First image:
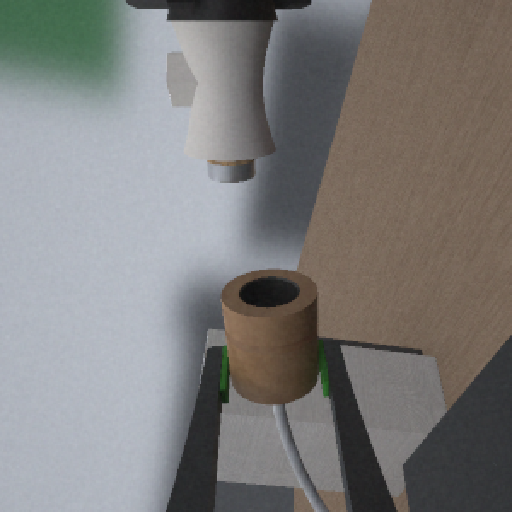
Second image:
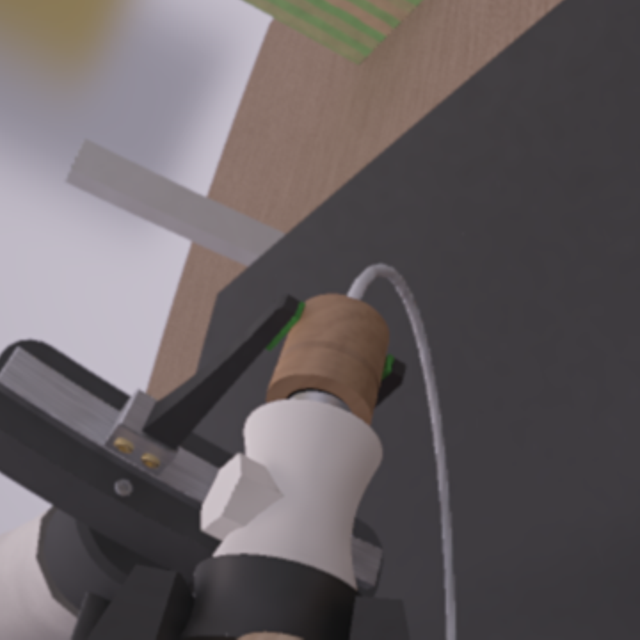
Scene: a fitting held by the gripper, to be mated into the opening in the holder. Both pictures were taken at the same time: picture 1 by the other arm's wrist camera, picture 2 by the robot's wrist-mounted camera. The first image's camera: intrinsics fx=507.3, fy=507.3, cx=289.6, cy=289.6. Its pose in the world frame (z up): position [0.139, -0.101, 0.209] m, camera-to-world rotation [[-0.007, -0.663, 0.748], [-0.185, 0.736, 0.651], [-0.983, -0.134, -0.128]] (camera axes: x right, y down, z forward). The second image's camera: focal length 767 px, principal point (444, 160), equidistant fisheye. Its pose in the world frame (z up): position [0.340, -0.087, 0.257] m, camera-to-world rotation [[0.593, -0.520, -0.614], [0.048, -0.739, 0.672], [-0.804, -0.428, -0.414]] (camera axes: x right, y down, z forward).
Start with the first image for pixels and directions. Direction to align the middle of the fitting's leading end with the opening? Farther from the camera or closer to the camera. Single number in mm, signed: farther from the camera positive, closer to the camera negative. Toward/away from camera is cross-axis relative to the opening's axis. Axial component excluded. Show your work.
The first image: tip at (231, 176), opening at (269, 291)
The second image: tip at (319, 414), opening at (318, 410)
Let g be the gap along the axis, d the offset away from the first image's camera, and s the offset to the right in the first image
s ≈ -6.0 mm
In the first image it looks 26.6 mm out along the axis: 0.87 g + 0.5 d + 0.02 s = 26.6
In the second image it looks 0.5 mm out along the axis: 0.78 g - 0.59 d + 0.18 s = 0.5
Solving: g = 18.3 mm, d = 21.6 mm
Answer: -21.6
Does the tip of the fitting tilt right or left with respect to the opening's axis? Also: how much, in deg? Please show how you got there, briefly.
Tip at (231, 176)
30 mm back along its center line: (223, 26)
If it were straight, that would be at (217, 27)
The difference has a component of 6.0 px right
At about 5.09 px/mm, that's 6.0 / 5.09 = 1.2 mm
Its rear end leans asin(1.2 / 30) = 2° that way, so its tip points left
Answer: left, 2°
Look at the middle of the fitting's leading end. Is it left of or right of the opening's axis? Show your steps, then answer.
Tip at (231, 176), opening at (269, 291)
Gap along the axis ≈ 18.3 mm
Pushed straight in, it lands at (239, 249)
Its miss has a component of 26.6 px left
Scale that way ≈ 4.43 px/mm
Offset = 26.6 / 4.43 = 6.0 mm
Answer: left
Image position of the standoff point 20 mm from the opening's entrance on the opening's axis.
(263, 199)
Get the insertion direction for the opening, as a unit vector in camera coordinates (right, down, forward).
[0.04, 0.87, 0.50]
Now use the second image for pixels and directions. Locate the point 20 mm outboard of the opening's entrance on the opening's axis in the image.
(293, 497)
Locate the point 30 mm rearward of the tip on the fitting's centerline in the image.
(281, 590)
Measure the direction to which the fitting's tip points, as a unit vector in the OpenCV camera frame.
[0.05, -0.51, 0.86]
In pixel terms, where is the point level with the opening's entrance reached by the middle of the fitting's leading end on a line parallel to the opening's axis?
(343, 332)
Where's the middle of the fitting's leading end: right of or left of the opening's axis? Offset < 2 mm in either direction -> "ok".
ok
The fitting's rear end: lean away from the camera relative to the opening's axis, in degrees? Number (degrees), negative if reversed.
-1
